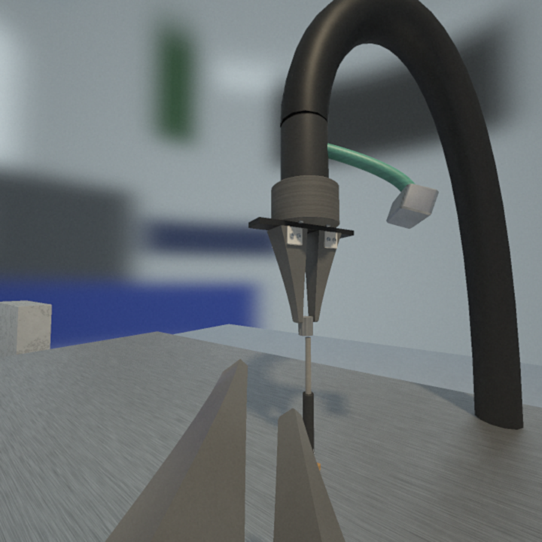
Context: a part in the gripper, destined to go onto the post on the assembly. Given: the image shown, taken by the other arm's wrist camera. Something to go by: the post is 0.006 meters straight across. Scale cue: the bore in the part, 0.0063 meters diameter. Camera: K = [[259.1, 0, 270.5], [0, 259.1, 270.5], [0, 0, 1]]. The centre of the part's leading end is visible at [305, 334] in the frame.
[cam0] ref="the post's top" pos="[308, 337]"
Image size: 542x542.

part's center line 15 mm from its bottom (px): [305, 320]
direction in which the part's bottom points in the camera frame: [0.00, 1.00, -0.06]
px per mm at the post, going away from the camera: 0.2
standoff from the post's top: 2 mm
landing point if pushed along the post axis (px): [305, 336]
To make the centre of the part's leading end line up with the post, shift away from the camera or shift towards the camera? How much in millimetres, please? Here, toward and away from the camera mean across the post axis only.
Can't tell exactly from this view: probably between 9 mm towards and 11 mm away. I'd look again from closer, or from another side.
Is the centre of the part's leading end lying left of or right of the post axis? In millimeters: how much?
left, 2 mm
